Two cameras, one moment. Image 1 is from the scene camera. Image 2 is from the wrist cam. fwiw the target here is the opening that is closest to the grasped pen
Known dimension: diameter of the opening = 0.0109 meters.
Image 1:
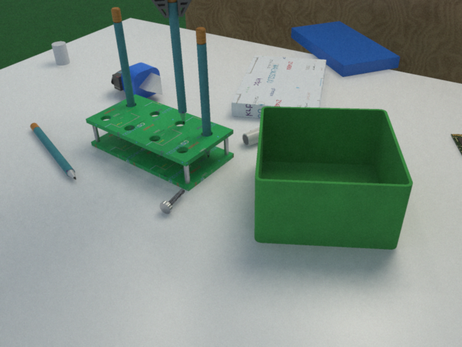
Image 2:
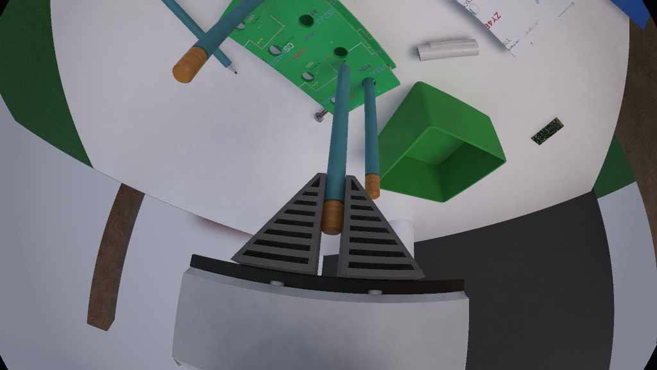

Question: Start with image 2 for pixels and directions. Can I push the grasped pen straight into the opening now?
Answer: Not yet. Swing the grasped pen's rear end 2° away from the camera, pivoting on its leading end. Shift the grasped pen 4.0 mm left and 5.4 mm toward the camera. Then guide it straight in.
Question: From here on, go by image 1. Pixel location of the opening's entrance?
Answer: (179, 123)
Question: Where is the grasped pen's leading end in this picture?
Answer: (183, 123)
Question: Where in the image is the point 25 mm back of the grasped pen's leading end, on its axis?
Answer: (181, 101)
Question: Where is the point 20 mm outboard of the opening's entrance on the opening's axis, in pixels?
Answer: (178, 106)
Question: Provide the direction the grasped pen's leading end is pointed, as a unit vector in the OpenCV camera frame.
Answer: [0.03, 0.83, 0.55]
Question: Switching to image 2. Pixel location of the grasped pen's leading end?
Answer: (344, 60)
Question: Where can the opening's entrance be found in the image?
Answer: (340, 53)
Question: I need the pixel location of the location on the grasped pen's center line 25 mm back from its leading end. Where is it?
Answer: (343, 77)
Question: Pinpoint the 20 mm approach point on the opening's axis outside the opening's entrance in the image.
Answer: (338, 66)
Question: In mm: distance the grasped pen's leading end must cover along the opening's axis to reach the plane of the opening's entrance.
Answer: 1.9 mm
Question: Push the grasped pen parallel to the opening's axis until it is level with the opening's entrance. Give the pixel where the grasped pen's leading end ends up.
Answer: (344, 59)
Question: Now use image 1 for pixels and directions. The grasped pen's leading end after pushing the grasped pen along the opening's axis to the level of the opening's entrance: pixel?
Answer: (183, 125)
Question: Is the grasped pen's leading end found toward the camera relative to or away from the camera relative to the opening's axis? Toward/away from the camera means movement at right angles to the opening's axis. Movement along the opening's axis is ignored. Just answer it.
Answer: toward
